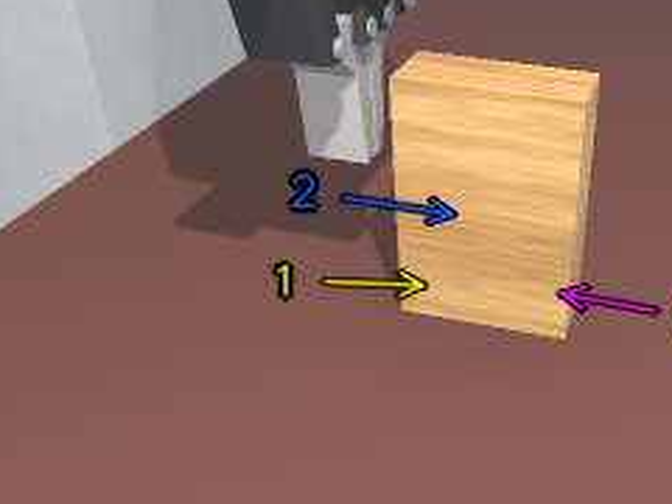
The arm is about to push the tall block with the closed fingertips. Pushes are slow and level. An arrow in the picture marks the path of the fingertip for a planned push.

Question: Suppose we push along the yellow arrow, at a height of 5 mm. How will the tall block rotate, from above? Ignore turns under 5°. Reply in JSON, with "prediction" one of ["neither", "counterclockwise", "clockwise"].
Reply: {"prediction": "neither"}
